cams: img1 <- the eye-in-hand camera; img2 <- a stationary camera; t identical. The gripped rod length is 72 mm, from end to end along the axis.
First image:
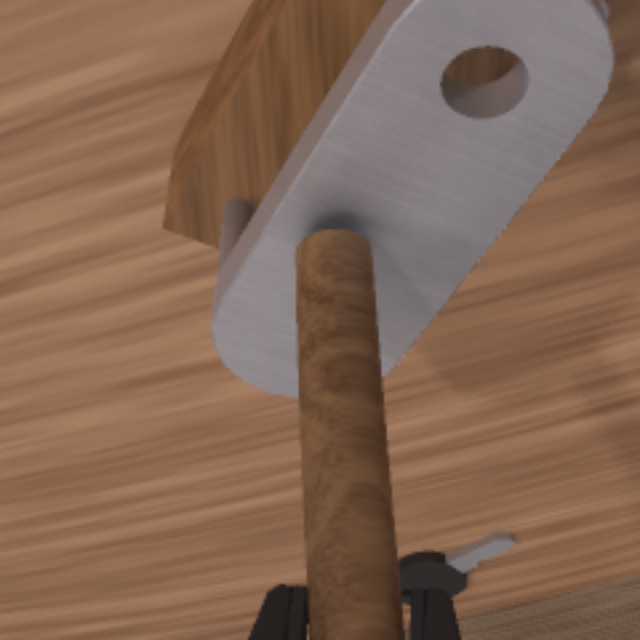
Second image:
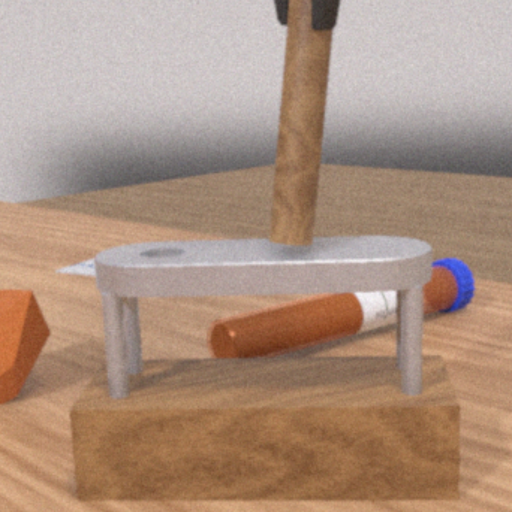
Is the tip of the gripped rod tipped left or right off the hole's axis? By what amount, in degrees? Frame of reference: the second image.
left, 7.2°

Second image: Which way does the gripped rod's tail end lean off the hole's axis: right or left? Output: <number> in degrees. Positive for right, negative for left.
7.2

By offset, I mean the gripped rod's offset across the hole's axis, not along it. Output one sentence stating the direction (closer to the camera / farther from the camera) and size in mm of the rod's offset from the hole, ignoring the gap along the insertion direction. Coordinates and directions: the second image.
The rod is 8.6 mm closer to the camera.

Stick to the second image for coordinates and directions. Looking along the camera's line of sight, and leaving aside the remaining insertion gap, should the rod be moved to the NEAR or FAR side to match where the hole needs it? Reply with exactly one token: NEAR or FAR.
FAR

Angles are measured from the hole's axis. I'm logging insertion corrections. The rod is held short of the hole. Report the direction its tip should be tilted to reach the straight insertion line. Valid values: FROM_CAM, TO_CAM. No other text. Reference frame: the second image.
FROM_CAM

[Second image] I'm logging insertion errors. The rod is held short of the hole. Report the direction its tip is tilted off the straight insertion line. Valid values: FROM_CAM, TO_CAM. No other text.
TO_CAM
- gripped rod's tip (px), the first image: [333, 253]
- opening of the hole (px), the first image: [484, 83]
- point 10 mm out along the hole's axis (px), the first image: [493, 130]
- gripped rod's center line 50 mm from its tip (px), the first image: [354, 593]
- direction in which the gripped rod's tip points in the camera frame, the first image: [-0.12, -0.74, 0.66]
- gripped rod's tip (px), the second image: [290, 242]
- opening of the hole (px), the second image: [162, 252]
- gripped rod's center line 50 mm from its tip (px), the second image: [310, 29]
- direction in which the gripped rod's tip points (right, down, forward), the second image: [-0.08, 0.98, 0.17]
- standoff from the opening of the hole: 2.7 mm
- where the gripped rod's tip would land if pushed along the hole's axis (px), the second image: [291, 253]
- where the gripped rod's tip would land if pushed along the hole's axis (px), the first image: [333, 240]

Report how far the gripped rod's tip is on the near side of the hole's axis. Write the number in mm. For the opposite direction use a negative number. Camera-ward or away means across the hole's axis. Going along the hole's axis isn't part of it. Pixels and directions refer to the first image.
-24.4

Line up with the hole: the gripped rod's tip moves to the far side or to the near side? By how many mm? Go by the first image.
near side, 24.4 mm
